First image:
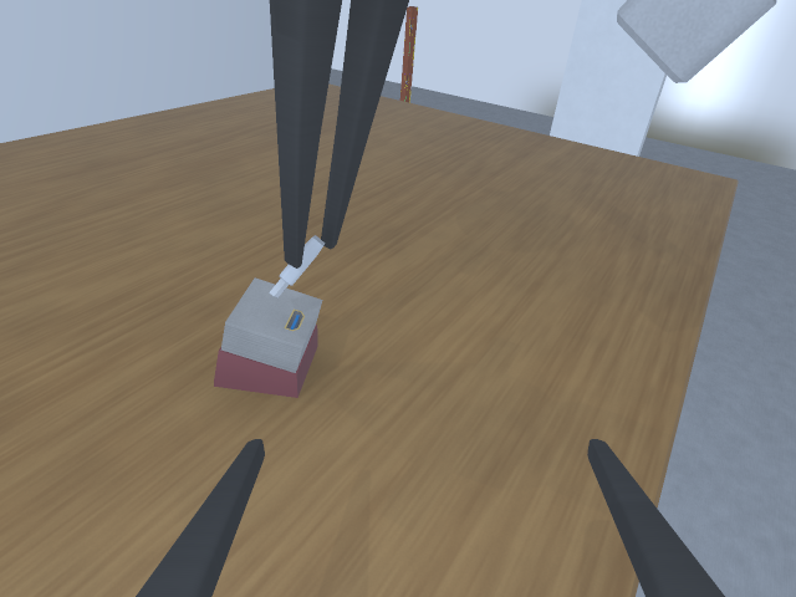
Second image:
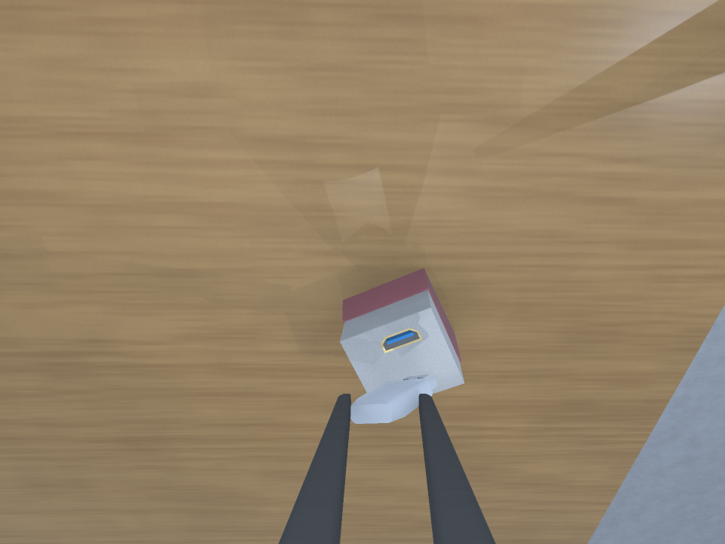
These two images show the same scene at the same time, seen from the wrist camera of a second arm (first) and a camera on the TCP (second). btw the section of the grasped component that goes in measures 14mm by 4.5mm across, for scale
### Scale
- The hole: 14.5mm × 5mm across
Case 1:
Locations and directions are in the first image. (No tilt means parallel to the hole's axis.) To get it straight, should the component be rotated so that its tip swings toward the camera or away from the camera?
Away from the camera

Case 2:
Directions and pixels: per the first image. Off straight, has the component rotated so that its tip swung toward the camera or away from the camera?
Toward the camera

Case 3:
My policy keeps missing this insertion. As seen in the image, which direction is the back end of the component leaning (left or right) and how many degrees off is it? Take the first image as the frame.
Right, 25 degrees

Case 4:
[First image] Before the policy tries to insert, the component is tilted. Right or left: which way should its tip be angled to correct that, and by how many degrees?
Right, 25 degrees

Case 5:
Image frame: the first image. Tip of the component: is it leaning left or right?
Left.

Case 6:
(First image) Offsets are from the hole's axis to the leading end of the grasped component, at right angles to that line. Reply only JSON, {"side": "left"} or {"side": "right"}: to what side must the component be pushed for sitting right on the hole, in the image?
{"side": "right"}

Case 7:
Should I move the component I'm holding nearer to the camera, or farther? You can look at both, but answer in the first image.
I should move it farther.

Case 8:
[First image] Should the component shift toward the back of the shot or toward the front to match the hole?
Toward the back
